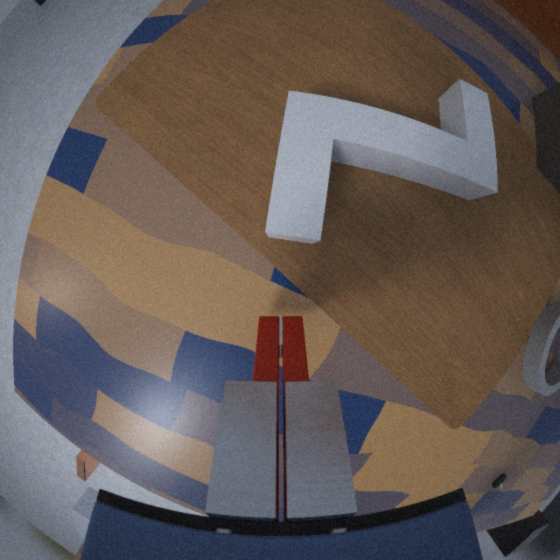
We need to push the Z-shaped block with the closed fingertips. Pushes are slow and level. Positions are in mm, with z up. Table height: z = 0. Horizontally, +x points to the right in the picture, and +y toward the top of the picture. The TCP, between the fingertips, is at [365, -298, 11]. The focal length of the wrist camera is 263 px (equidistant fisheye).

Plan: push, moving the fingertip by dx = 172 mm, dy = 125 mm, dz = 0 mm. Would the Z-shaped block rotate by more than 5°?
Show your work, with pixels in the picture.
The push goes from [280, 321] to [491, 158].
In the picture, it goes mostly right.
The center of mass is at [398, 147]. Projected to the push's height, it's at [394, 150].
The push's line passes below the center of mass.
Pushing right, below the center of mass, turns it counterclockwise.
Answer: Yes

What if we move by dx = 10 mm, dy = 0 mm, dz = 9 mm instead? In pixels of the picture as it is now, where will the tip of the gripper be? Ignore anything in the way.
[298, 325]

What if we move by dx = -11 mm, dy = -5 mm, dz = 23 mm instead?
[260, 340]

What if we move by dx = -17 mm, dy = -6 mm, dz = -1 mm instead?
[253, 330]

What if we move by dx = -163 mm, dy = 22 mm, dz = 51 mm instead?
[20, 292]

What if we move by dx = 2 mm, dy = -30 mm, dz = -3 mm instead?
[284, 364]

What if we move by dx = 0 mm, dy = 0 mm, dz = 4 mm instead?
[280, 323]
